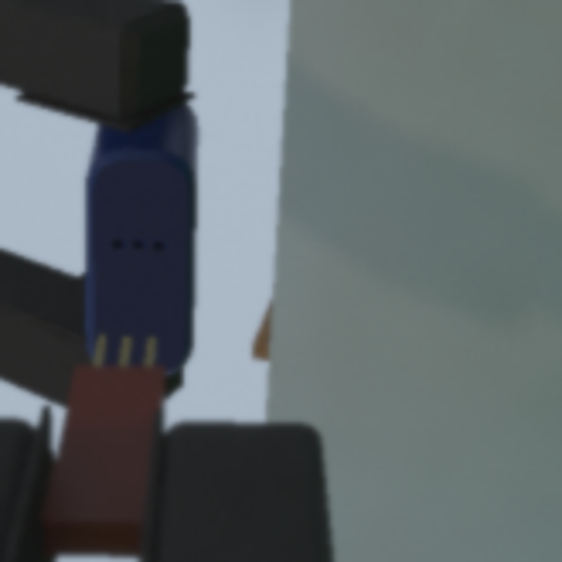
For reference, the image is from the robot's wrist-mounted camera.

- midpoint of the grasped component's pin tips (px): [127, 339]
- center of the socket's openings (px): [138, 245]
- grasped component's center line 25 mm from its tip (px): [101, 507]
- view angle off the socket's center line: 28 degrees
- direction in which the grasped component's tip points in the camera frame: [0.03, -0.31, 0.95]

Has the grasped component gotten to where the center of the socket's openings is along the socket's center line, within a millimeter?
no
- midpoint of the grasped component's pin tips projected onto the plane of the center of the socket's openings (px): [141, 217]
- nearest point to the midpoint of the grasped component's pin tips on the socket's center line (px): [124, 372]

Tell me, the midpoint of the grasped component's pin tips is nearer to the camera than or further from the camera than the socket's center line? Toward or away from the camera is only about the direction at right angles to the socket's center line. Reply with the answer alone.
nearer

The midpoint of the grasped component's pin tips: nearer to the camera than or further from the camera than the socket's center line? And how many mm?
nearer, 4 mm

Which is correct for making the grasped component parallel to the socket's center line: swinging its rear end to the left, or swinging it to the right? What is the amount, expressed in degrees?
right, 1 degree

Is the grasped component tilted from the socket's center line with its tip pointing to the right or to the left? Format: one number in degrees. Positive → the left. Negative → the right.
-1

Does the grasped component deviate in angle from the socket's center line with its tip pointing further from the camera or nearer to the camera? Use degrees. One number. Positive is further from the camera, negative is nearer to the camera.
-1
